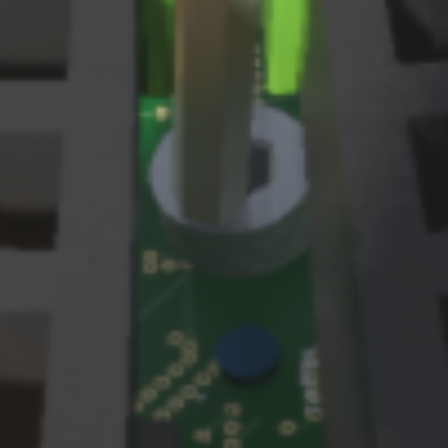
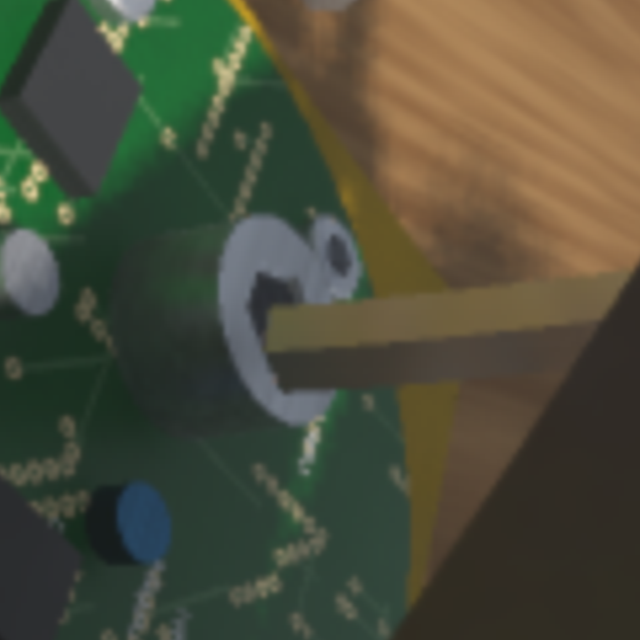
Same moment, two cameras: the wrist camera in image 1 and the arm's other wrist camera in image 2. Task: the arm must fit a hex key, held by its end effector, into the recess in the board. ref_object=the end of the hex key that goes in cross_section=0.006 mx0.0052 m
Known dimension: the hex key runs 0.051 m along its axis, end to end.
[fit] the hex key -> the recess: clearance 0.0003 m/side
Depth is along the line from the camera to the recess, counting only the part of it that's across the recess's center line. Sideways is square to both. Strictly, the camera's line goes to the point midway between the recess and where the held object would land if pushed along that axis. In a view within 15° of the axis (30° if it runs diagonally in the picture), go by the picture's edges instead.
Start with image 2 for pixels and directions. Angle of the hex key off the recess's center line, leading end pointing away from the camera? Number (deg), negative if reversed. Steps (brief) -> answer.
Leading end at [282, 349]
10 mm back along its center line: [441, 336]
If it were straight, that would be at [432, 321]
The difference has a component of 6.4 px further from the camera
At about 7.96 px/mm, that's 6.4 / 7.96 = 0.8 mm
Its rear end leans asin(0.8 / 10) = 5° that way, so its leading end points nearer to the camera
So: -5
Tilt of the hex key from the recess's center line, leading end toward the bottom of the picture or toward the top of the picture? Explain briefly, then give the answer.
Leading end at [282, 349]
10 mm back along its center line: [441, 336]
If it were straight, that would be at [432, 321]
The difference has a component of 16.9 px toward the bottom of the picture
At about 17.2 px/mm, that's 16.9 / 17.2 = 1.0 mm
Its rear end leans asin(1.0 / 10) = 6° that way, so its leading end points toward the top of the picture
So: up
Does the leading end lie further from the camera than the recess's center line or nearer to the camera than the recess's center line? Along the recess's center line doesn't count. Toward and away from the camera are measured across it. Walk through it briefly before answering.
Image 2: leading end at [282, 349], recess at [282, 319]
Image 1: leading end at [209, 199], recess at [232, 166]
Let g be the gap along the axis, d the offset away from image 2's camera, and s the offset downward in image 2
s ≈ 1.8 mm
In image 2 it looks -0.5 mm out along the axis: 0.86 g + 0.52 d = -0.5
In image 1 it looks -2.3 mm across the axis (right is positive): 0.78 d + 0.63 s = -2.3
Solving: g = 2.1 mm, d = -4.4 mm
So: nearer
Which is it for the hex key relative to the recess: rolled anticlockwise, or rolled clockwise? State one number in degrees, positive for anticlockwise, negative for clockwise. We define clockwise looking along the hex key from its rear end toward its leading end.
13
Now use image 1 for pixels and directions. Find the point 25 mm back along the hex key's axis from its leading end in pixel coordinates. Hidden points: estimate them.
[214, 17]
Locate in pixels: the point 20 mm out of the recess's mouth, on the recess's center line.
[204, 27]
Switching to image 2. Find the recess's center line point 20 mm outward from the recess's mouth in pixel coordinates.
[579, 256]
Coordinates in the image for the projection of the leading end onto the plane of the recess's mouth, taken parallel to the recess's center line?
[251, 355]
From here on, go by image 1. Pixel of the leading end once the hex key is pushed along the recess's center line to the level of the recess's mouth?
[212, 212]
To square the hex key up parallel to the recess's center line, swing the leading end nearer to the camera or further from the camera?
nearer
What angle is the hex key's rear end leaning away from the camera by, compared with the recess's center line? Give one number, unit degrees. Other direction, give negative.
-2
